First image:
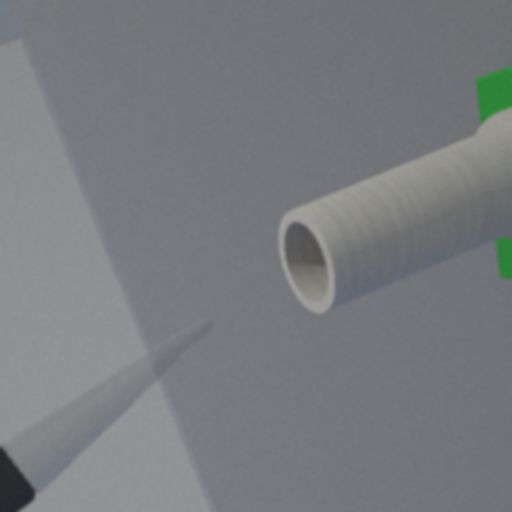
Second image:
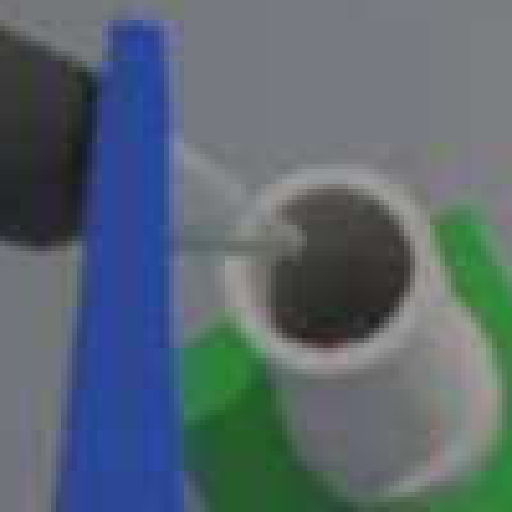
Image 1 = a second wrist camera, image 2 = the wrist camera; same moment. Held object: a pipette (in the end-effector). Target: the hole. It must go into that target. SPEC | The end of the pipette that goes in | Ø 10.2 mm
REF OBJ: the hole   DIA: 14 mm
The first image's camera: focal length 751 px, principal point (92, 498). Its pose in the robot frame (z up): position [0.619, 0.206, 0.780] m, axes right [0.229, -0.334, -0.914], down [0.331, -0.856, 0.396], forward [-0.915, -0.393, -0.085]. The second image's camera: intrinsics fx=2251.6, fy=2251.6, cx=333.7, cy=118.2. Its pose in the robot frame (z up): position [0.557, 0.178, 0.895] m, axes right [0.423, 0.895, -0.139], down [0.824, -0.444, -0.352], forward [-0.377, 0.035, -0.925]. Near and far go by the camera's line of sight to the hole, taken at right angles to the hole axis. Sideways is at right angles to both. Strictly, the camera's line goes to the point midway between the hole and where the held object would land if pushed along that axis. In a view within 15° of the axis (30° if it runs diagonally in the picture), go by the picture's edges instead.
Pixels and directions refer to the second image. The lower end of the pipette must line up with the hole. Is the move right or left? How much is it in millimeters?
2 mm right
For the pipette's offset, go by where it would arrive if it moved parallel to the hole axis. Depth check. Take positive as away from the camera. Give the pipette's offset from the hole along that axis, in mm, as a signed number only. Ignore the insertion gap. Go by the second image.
-4
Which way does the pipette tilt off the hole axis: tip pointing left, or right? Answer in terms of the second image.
Right
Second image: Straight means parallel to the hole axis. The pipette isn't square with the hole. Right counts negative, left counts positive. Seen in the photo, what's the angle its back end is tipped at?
14°
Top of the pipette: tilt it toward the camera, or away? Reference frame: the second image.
Away
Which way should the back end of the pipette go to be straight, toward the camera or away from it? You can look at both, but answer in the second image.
Away from the camera, by 4°.
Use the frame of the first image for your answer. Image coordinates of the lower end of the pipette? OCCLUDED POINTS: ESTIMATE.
(209, 321)
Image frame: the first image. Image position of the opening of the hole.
(305, 263)
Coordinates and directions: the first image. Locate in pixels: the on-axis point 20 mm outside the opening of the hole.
(198, 307)
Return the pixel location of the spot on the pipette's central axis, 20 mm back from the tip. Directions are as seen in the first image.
(112, 396)
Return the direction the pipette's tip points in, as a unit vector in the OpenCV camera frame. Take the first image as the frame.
[0.79, -0.61, 0.05]
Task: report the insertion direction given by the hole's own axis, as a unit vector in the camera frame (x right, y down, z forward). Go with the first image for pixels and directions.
[0.91, -0.40, 0.09]
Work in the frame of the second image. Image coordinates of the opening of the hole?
(329, 267)
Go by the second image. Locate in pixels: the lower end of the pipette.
(290, 244)
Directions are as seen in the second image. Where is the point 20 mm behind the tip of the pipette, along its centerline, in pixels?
(184, 205)
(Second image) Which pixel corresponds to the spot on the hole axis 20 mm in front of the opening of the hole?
(291, 188)
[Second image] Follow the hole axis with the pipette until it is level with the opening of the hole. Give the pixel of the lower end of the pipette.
(329, 319)
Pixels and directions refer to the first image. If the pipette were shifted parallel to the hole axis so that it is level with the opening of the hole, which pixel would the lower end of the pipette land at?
(319, 275)
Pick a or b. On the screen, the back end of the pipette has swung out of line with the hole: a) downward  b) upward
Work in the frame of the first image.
a
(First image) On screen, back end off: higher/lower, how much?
Lower, 15°
